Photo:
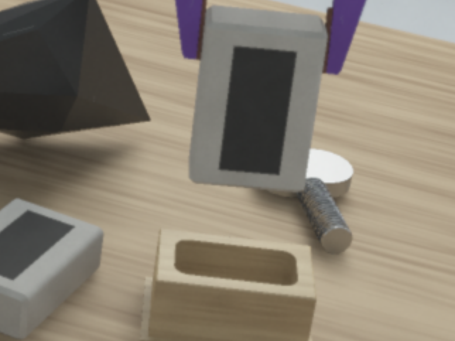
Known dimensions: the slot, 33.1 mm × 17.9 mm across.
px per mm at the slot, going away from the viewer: 1.9
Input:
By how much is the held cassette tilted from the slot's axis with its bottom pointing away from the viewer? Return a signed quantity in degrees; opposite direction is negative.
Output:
-1
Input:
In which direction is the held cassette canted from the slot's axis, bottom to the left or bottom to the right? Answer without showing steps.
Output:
right
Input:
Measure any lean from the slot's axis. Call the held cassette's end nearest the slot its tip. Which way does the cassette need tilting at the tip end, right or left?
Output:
Left
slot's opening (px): (236, 262)
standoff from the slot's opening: 30.0 mm
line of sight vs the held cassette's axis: 63°
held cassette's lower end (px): (245, 177)
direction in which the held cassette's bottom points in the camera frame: [-0.12, 0.91, 0.39]
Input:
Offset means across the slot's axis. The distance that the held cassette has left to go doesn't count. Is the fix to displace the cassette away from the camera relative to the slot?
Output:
Yes
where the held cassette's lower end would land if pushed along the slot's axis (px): (228, 278)
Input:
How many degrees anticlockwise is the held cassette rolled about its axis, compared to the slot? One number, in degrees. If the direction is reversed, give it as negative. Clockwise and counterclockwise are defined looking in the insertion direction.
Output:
1
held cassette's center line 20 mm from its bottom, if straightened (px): (257, 106)
